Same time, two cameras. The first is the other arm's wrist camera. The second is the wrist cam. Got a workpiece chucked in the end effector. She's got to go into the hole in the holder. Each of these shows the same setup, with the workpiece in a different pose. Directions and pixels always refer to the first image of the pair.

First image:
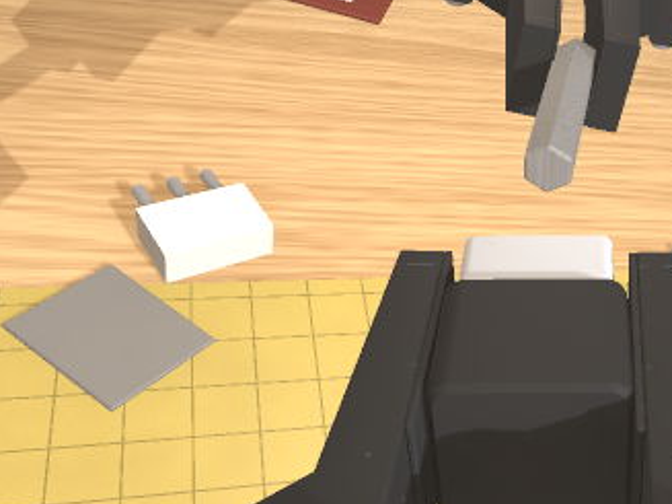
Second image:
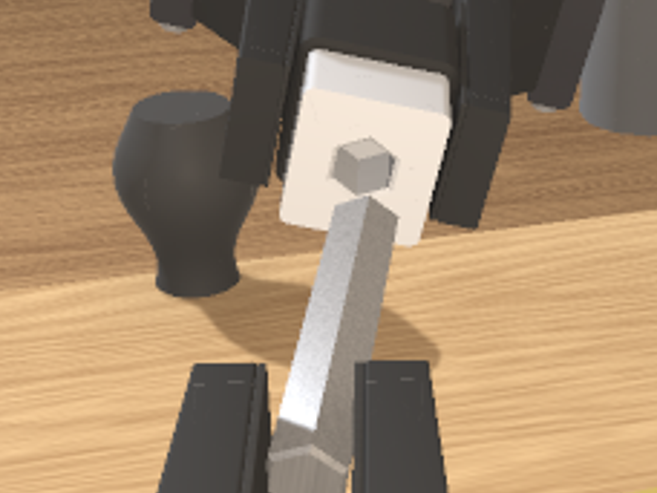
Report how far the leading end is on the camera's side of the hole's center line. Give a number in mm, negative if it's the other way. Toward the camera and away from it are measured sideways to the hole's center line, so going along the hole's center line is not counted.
7.2
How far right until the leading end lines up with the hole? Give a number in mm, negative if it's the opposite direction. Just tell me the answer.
-0.3
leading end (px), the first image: (547, 170)
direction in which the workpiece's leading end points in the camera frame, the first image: [-0.09, 0.55, -0.83]

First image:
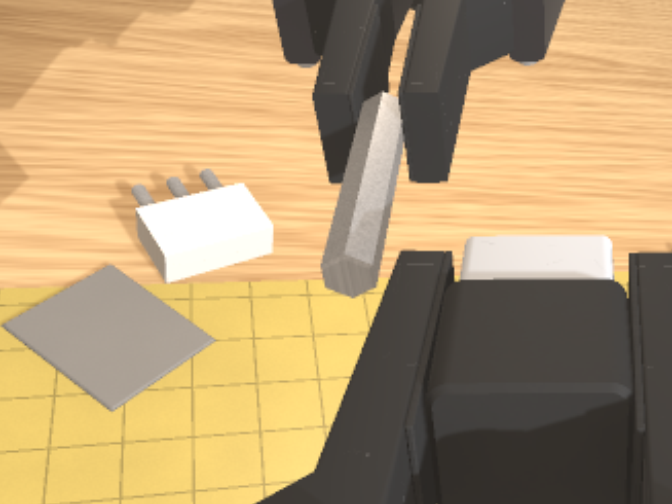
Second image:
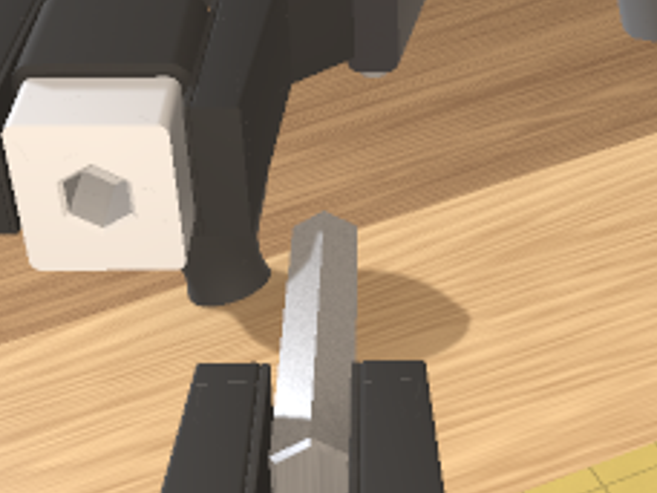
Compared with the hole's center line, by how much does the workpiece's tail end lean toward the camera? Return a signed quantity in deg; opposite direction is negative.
6
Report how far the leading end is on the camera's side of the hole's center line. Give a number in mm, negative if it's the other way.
-7.6
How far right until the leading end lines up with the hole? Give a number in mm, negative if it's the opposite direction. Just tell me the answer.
27.6
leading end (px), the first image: (348, 278)
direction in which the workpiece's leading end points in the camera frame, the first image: [0.03, 0.65, -0.76]

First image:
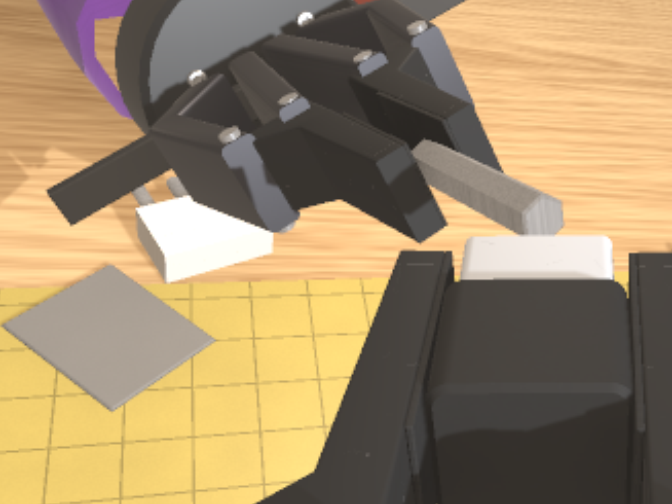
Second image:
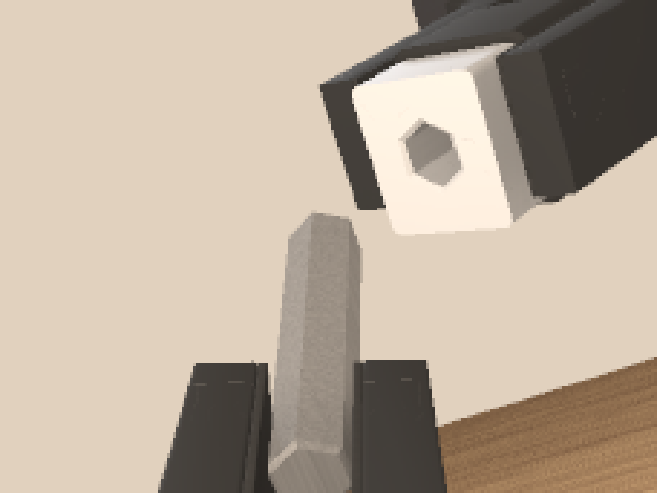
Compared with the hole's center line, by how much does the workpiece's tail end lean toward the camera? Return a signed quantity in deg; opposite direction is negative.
-16
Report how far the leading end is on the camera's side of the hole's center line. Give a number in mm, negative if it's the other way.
-1.7
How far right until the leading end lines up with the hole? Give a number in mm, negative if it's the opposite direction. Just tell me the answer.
-0.1
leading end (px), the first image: (544, 220)
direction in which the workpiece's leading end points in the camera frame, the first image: [0.54, 0.29, -0.79]
